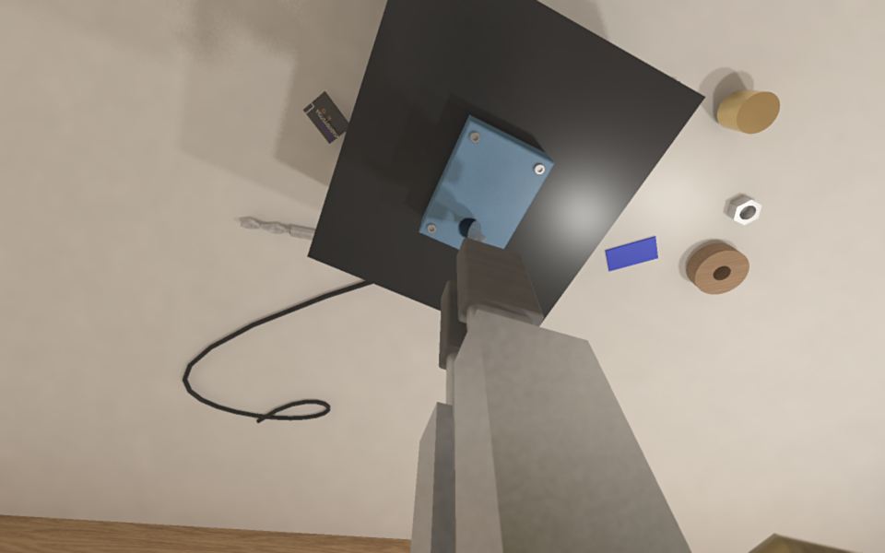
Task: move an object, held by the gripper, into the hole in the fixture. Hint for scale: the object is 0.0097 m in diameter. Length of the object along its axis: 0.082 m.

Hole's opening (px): (468,228)
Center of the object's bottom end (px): (475,228)
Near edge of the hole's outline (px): (468,218)
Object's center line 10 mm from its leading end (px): (476,235)
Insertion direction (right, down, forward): [0.05, -0.48, 0.87]
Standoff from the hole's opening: 0 mm
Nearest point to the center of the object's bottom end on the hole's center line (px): (468,228)
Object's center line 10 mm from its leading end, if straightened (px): (476,235)
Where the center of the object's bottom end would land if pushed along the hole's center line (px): (475,228)
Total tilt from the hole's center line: 2°
